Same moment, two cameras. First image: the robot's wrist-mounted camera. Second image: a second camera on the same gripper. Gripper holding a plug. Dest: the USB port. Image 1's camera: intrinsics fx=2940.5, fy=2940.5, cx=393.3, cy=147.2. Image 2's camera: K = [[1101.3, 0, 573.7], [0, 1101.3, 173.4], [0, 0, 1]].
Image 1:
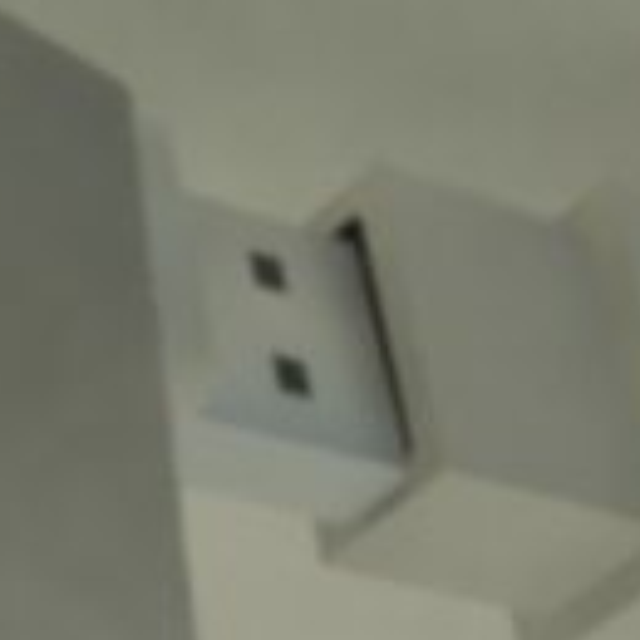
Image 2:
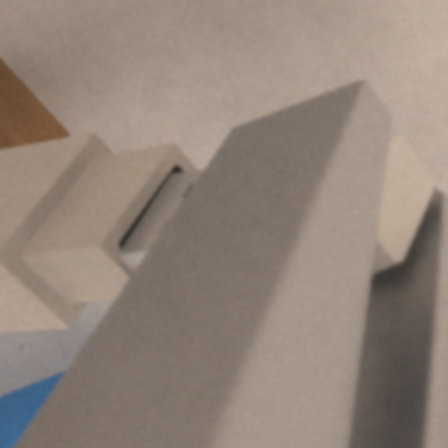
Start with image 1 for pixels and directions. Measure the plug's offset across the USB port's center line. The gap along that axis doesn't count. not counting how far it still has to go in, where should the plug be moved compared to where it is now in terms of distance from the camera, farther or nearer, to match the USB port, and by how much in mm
farther, 0.8 mm

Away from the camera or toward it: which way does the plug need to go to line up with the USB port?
away

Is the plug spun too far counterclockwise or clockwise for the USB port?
Counterclockwise

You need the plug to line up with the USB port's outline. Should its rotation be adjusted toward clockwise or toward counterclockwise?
It should be adjusted toward clockwise.

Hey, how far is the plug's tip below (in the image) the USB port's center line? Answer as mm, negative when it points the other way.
1.0

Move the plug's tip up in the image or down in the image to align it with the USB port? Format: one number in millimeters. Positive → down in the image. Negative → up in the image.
-1.0

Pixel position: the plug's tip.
(351, 383)

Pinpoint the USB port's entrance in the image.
(349, 358)

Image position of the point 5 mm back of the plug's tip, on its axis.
(260, 357)

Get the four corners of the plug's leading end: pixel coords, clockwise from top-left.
(293, 299), (355, 241), (415, 473), (347, 529)

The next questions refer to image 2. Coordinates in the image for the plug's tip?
(157, 226)

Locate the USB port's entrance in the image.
(162, 218)

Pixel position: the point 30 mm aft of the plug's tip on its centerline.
(374, 200)

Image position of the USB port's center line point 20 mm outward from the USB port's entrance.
(300, 200)

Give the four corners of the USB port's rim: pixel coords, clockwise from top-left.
(176, 162), (203, 193), (146, 276), (116, 245)

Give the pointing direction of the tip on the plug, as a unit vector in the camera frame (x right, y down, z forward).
[-0.88, 0.11, 0.46]

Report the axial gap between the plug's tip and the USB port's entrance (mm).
0.2 mm

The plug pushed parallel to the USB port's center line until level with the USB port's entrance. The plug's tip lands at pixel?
(156, 226)

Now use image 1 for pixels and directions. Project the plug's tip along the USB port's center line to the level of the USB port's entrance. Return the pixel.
(354, 383)
